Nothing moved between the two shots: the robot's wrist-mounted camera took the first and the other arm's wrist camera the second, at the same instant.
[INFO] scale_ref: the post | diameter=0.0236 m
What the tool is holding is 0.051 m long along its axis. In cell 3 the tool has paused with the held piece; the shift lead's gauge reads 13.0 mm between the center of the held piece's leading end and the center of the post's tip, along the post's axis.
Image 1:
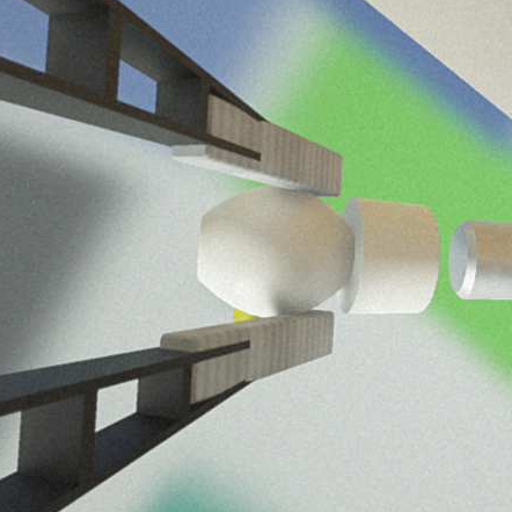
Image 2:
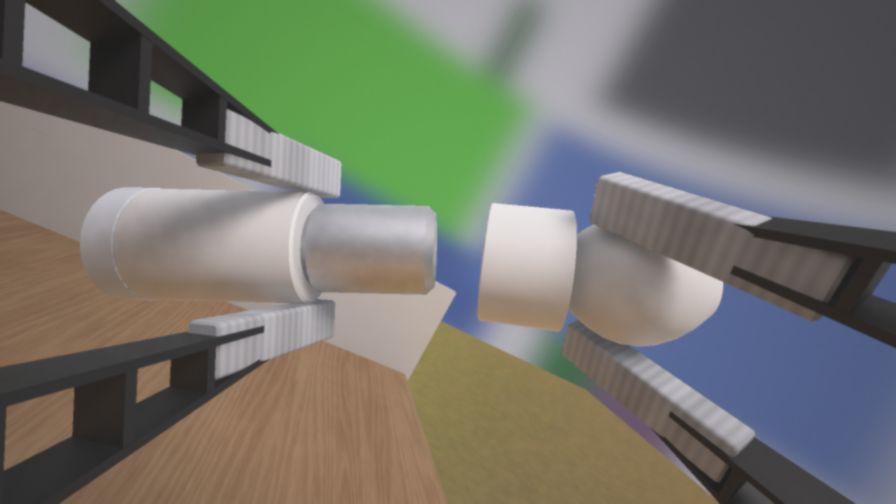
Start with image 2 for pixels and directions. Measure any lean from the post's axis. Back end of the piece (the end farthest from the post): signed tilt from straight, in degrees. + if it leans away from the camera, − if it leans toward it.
-8°
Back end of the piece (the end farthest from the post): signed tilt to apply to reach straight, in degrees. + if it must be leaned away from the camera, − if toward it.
8°
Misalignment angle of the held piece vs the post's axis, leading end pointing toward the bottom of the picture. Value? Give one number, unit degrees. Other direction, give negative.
-5
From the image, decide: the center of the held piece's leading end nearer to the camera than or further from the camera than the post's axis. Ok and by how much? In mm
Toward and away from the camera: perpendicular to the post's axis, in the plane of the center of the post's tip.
Nearer, 6 mm
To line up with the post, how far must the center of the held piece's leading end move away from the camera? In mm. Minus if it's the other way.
6
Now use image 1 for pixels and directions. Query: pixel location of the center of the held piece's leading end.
(418, 258)
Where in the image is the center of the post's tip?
(457, 258)
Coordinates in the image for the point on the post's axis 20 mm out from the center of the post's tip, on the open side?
(389, 255)
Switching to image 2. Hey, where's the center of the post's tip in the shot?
(435, 250)
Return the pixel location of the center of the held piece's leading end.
(485, 261)
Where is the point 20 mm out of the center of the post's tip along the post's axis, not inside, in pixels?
(510, 252)
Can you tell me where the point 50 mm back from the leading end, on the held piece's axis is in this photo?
(700, 287)
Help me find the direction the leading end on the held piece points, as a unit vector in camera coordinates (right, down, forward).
[-0.98, -0.11, 0.16]
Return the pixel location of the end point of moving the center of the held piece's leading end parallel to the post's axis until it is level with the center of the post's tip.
(433, 260)
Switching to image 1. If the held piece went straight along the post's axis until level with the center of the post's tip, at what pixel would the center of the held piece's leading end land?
(463, 260)
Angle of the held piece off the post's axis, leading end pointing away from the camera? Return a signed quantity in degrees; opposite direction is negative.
10
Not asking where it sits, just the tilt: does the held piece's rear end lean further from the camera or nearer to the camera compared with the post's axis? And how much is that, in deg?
Nearer, 10°
